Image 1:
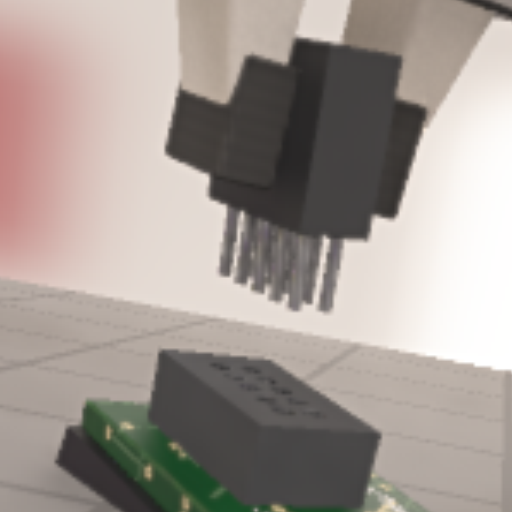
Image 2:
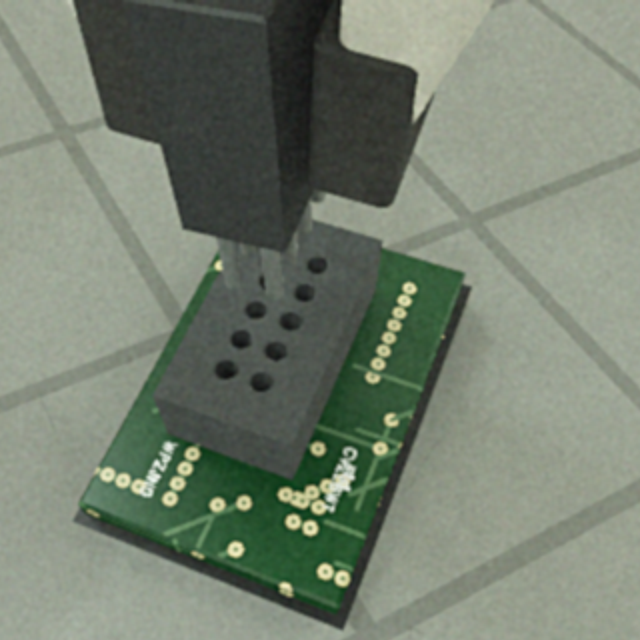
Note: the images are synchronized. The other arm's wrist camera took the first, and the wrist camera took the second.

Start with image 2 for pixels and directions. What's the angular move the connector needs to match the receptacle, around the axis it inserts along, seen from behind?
3 degrees clockwise
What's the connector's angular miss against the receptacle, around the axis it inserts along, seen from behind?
3 degrees counterclockwise
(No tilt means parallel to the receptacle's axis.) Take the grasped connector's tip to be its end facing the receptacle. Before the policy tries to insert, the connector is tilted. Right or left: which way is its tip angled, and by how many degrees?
Right, 2 degrees
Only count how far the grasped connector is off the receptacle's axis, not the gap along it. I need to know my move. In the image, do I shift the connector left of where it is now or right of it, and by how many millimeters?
Left of it, 1.9 mm
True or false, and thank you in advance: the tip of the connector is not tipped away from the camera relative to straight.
True
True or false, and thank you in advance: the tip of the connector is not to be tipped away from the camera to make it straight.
False
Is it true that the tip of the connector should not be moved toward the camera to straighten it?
Yes
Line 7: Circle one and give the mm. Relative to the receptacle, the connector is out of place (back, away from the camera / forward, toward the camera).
Back, away from the camera, 3.8 mm
